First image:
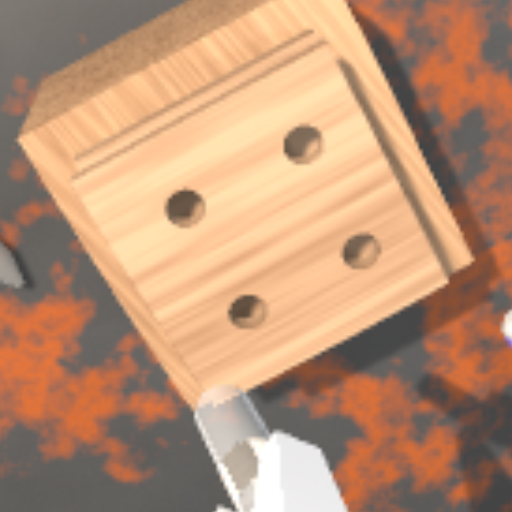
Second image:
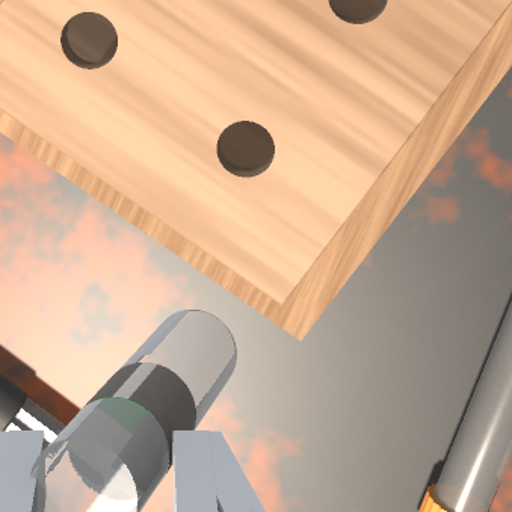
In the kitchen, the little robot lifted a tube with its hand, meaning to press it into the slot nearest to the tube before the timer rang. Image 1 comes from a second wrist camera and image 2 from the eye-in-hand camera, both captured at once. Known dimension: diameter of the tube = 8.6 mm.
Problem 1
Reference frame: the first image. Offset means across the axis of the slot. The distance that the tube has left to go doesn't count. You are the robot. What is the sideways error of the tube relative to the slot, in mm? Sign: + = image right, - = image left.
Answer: +1 mm
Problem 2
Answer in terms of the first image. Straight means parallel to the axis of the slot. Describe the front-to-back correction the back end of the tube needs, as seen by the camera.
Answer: Leaning away from the camera
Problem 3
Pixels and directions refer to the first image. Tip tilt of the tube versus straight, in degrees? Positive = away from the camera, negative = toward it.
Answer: +4.3°
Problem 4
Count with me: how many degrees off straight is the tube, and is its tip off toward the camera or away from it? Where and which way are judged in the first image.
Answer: 4.3 degrees, away from the camera.
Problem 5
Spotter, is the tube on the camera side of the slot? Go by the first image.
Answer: No
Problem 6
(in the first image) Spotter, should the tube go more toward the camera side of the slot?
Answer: Yes
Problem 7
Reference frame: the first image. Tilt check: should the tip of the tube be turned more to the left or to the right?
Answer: right
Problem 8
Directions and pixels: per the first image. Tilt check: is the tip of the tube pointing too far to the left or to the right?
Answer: left
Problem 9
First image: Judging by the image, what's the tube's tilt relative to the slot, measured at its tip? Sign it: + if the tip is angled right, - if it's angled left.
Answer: -8.6°
